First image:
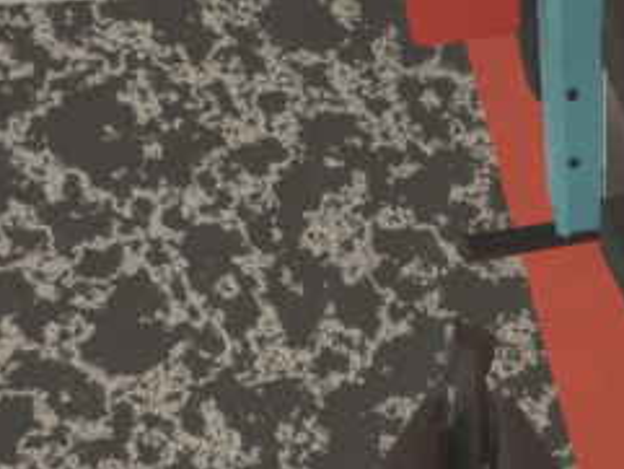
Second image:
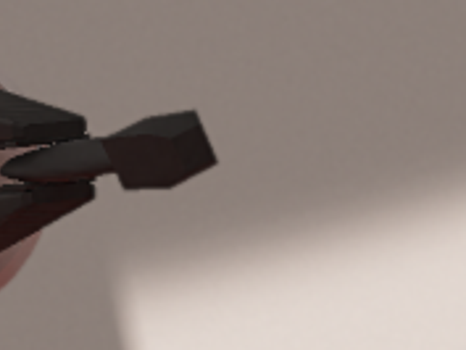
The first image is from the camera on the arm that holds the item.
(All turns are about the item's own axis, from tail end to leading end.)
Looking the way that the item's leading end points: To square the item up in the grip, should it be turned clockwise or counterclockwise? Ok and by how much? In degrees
counterclockwise, 18.3°
